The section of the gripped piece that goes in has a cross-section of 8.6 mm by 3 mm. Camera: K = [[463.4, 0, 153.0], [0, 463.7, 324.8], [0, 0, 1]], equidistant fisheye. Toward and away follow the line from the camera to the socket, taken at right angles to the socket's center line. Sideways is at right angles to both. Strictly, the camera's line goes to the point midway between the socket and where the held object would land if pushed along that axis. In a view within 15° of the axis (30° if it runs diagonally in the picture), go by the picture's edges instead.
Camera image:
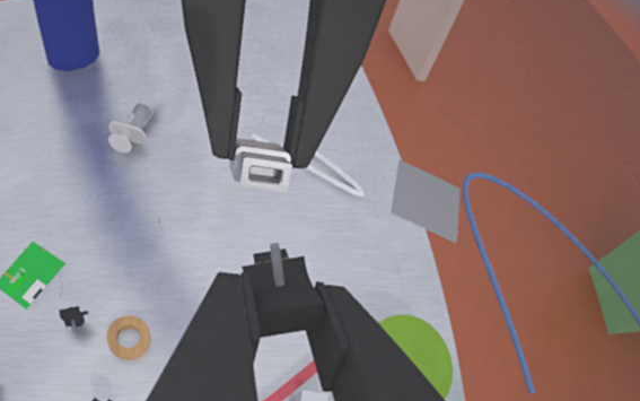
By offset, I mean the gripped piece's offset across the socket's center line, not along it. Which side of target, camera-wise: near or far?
Far.
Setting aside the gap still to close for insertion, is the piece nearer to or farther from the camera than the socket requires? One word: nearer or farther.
farther
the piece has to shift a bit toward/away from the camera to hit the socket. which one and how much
toward, 11 mm
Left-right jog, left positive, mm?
-8 mm
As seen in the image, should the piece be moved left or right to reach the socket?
Right
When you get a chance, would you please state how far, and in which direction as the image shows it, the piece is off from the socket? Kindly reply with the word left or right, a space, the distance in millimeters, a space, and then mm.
left 8 mm
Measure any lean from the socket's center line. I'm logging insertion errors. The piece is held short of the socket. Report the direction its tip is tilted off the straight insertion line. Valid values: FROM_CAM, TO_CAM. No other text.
TO_CAM
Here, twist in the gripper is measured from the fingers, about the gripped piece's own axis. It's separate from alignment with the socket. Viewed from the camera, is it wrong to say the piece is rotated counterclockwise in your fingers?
No
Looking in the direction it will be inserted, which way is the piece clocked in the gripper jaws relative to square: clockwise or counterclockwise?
Counterclockwise
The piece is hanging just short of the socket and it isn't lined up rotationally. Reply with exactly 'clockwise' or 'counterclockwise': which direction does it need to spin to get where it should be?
clockwise
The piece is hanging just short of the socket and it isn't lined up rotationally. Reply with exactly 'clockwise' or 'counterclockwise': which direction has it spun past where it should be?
counterclockwise
